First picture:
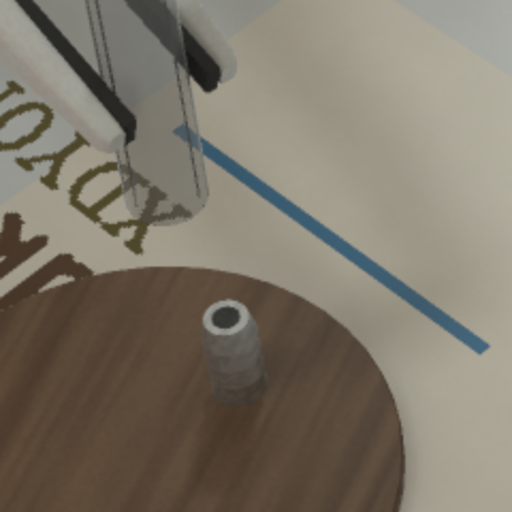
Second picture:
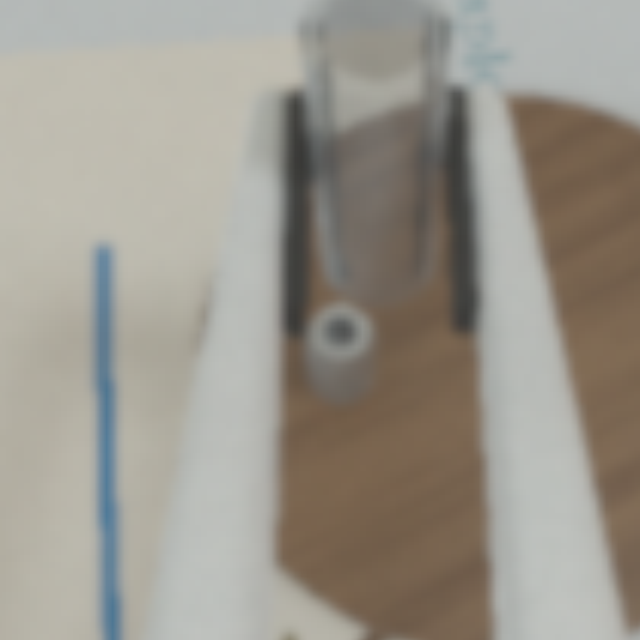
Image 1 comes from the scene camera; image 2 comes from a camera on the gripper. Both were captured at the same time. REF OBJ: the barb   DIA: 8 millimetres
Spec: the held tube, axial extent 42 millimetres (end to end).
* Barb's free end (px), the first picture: (225, 317)
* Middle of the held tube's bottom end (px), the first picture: (167, 196)
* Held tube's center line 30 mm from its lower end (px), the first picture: (136, 31)
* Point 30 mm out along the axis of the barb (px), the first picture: (195, 169)
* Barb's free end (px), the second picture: (340, 331)
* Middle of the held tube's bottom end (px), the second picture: (379, 256)
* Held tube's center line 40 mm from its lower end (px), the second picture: (376, 44)
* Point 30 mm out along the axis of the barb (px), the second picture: (338, 222)
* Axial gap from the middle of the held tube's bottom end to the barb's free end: 26 mm
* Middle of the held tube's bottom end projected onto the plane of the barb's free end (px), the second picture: (375, 347)
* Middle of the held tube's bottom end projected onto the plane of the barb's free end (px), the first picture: (195, 325)

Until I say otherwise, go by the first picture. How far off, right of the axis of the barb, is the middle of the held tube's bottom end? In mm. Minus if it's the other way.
-4

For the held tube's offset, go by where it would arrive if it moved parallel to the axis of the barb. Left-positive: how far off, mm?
4 mm

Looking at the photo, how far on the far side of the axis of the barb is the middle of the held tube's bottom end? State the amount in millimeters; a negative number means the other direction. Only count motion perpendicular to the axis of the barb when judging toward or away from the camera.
0

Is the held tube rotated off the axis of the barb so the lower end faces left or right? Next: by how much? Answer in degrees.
Left, 1°

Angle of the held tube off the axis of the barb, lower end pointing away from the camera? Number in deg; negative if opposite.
-1
